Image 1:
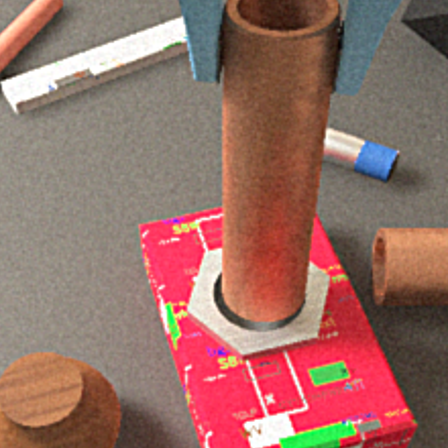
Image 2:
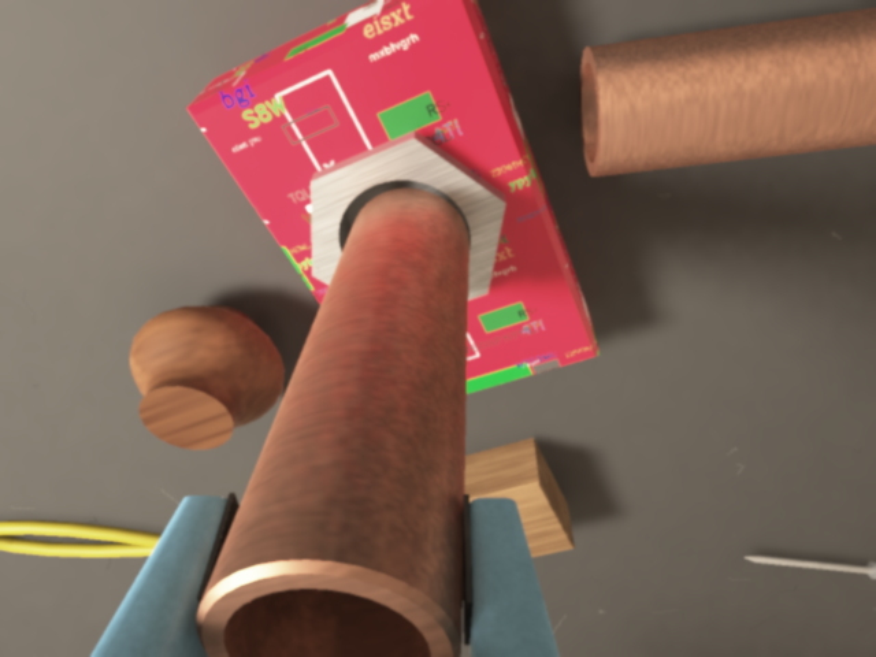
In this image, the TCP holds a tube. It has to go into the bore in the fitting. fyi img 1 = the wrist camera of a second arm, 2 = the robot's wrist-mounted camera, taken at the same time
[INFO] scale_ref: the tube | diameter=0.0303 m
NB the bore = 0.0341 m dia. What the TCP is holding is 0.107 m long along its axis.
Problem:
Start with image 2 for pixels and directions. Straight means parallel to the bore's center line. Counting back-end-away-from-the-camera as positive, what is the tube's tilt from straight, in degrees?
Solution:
-5.7 degrees
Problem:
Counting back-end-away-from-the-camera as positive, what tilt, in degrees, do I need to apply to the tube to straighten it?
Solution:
5.7 degrees
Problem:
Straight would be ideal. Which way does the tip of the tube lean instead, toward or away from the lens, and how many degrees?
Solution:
Away from the lens, 5.7°
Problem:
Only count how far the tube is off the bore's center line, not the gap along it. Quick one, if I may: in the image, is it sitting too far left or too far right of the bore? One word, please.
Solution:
right
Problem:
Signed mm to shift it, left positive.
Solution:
1.5 mm
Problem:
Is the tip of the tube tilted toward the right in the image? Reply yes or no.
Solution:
yes
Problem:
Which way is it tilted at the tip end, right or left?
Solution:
right
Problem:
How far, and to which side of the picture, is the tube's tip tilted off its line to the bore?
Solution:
2.5° to the right
